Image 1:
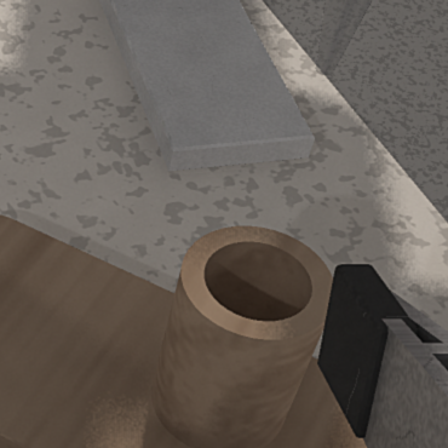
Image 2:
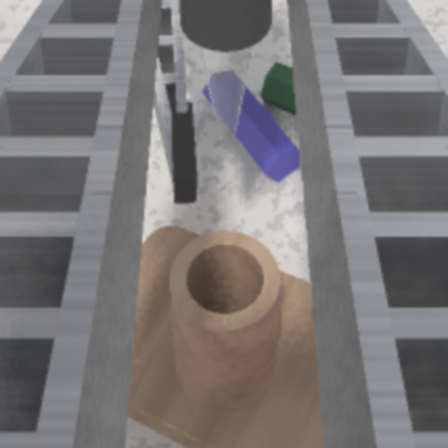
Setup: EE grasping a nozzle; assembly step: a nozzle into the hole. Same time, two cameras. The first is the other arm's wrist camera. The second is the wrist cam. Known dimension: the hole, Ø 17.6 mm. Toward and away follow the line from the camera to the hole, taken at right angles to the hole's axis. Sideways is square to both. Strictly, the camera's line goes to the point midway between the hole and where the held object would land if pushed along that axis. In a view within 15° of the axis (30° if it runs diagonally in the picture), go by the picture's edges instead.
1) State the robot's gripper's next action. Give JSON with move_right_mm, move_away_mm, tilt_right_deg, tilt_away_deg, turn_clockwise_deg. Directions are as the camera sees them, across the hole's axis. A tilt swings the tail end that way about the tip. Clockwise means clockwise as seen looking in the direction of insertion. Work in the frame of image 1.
{"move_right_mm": 0.5, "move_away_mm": 1.7, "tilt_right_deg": 0, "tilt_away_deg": 0, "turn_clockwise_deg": 0}
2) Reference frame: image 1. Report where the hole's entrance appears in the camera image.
[257, 280]
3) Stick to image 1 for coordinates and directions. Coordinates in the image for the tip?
[324, 69]
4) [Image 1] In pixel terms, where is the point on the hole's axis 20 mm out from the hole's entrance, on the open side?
[287, 190]
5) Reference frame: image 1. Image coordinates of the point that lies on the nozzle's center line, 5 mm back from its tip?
[335, 37]
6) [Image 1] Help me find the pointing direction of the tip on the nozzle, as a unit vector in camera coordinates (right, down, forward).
[-0.02, 0.64, 0.77]
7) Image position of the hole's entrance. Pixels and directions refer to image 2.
[224, 277]
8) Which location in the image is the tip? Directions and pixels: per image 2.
[227, 142]
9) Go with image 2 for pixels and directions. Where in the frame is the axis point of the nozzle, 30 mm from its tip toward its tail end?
[226, 30]
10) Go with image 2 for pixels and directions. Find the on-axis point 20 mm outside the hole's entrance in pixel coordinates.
[223, 221]
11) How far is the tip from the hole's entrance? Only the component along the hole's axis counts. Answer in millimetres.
42.9 mm
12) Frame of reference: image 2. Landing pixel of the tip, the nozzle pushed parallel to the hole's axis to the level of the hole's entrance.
[229, 272]
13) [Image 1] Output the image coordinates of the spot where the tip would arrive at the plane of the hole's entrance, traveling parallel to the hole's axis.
[252, 286]
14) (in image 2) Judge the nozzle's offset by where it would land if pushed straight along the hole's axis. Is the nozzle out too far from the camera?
Yes
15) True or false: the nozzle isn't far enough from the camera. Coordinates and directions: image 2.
False
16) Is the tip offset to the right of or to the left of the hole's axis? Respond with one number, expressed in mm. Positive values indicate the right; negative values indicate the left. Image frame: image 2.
0.9
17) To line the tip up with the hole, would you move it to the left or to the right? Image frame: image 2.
Left
